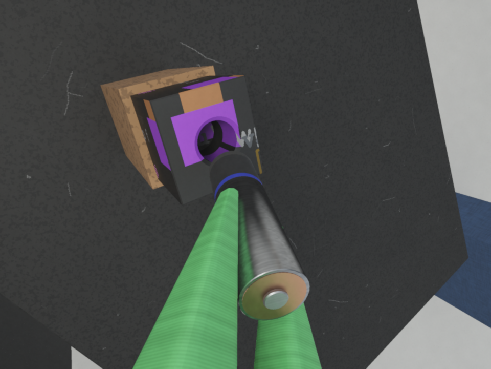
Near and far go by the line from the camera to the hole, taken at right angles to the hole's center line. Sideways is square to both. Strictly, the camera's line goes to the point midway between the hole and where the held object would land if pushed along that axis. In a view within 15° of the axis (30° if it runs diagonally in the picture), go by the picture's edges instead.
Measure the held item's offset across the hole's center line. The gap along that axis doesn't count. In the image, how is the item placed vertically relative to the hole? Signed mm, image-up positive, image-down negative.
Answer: -8.9 mm

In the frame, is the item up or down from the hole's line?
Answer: It's down from the line in the frame.

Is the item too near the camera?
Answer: Yes

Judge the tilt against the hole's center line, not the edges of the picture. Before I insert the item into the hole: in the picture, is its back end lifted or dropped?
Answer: Dropped

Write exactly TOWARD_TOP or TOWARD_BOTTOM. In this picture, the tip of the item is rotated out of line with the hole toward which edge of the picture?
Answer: TOWARD_TOP

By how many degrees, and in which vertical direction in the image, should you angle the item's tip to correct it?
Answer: 19° down

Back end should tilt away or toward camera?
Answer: away
